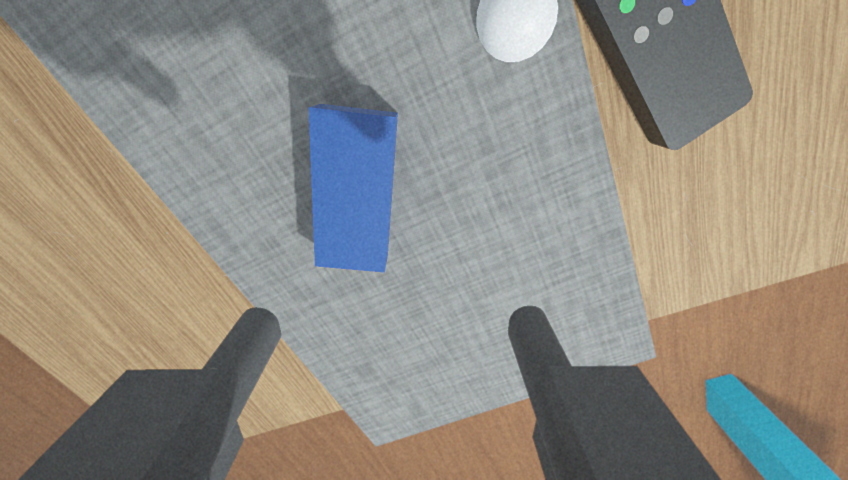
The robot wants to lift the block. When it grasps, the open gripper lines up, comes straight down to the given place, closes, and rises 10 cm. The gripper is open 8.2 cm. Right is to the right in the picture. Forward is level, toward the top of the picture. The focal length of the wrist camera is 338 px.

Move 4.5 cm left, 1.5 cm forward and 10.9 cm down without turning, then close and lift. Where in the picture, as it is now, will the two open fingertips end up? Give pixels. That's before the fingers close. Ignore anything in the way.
(268, 191) and (399, 191)

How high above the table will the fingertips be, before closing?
0.5 cm

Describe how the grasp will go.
It's held firmly, and lifts cleanly.

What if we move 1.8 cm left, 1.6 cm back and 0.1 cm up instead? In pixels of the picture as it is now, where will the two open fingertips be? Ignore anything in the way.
(238, 362) and (455, 361)

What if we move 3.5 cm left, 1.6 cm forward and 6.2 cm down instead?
(250, 219) and (413, 218)

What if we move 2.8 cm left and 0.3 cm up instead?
(195, 332) and (429, 331)

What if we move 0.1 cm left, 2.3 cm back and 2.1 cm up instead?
(265, 422) and (511, 420)

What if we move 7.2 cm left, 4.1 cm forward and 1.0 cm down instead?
(49, 210) and (298, 208)

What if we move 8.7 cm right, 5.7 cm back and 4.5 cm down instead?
(487, 351) and (635, 350)

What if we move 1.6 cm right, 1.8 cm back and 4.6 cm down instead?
(352, 292) and (514, 291)

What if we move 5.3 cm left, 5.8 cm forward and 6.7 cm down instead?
(195, 130) and (374, 129)
